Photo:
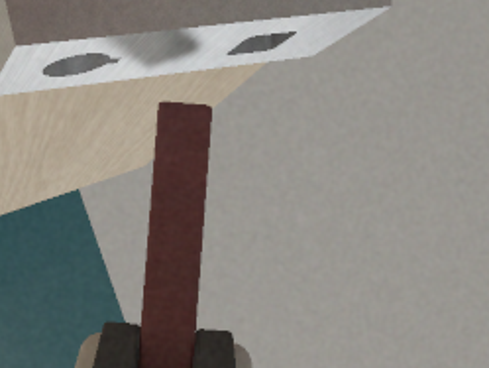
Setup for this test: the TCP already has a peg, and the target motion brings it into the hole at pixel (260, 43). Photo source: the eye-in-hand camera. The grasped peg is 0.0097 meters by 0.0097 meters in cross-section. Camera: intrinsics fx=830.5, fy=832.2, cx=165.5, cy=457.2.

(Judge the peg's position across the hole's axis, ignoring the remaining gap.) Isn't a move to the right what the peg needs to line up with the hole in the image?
Yes
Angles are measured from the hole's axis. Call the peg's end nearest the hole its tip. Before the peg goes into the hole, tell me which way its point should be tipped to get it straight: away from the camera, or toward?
Toward
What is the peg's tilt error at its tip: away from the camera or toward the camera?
The tip is off by 17° away from the camera.
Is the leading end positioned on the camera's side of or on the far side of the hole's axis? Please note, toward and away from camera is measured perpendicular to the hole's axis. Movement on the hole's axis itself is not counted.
Far side
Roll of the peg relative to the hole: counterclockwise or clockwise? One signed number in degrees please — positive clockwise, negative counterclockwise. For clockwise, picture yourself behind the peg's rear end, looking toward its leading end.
-20
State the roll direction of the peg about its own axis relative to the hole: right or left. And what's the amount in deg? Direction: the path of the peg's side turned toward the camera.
Left, 20°
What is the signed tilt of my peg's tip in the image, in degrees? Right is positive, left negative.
14°
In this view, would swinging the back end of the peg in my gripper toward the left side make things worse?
Yes
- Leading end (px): [184, 115]
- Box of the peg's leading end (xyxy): [157, 100, 213, 129]
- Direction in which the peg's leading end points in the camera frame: [0.08, -1.00, 0.05]
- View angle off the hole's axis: 77°
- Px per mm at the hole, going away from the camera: 1.5
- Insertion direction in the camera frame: [-0.21, -0.96, -0.20]
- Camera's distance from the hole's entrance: 16.2 cm
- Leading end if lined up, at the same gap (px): [269, 92]
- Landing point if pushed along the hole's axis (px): [175, 68]
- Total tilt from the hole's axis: 22°
